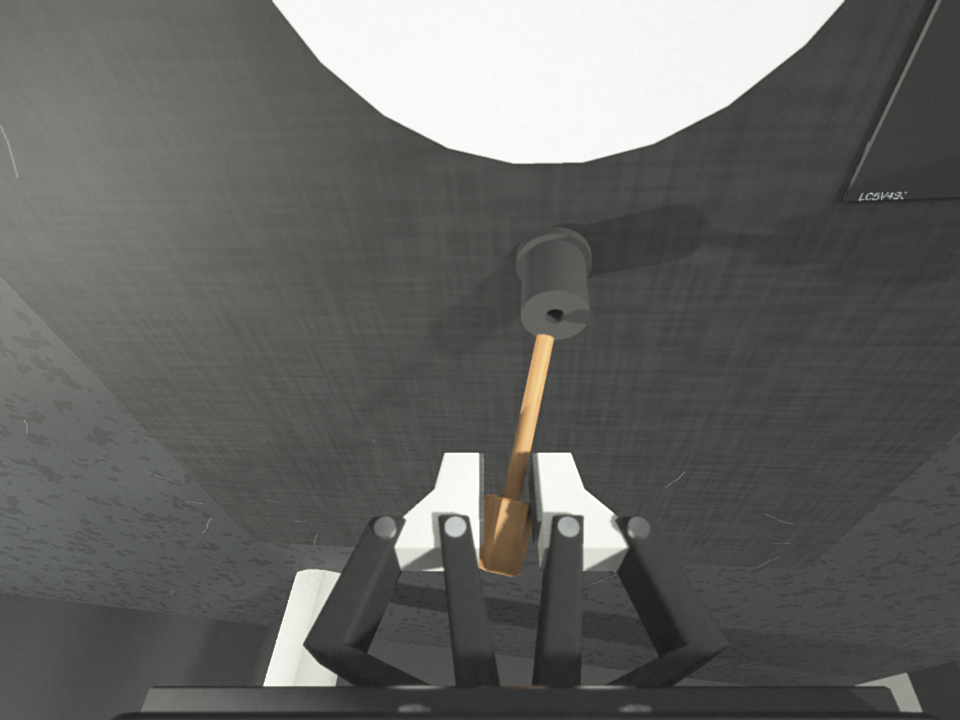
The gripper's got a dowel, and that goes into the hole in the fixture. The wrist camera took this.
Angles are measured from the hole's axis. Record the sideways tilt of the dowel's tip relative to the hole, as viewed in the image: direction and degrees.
Right, 12°

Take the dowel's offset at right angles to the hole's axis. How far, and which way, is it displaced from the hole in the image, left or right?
3 mm left

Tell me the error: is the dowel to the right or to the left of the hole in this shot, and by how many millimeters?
To the left, 3 millimeters

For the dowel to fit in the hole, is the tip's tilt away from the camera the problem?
No

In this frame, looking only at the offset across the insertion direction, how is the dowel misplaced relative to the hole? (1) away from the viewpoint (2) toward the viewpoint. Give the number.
1
